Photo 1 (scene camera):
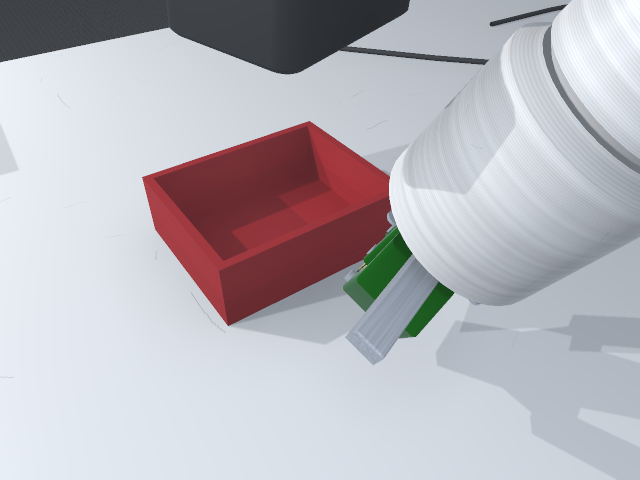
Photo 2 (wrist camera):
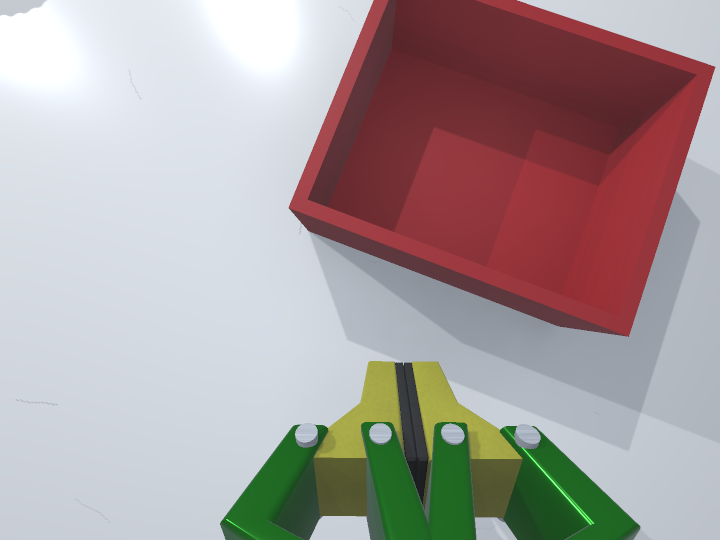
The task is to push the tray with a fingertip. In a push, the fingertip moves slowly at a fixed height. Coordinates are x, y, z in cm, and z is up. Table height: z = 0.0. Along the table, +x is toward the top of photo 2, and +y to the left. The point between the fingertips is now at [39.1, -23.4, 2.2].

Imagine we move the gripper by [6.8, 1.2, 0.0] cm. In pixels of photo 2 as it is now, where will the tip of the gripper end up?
[360, 158]

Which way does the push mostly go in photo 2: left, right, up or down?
up

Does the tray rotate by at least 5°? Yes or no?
Yes

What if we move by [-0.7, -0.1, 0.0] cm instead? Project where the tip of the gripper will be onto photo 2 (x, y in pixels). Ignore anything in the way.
[407, 415]

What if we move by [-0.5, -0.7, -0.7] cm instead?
[421, 400]
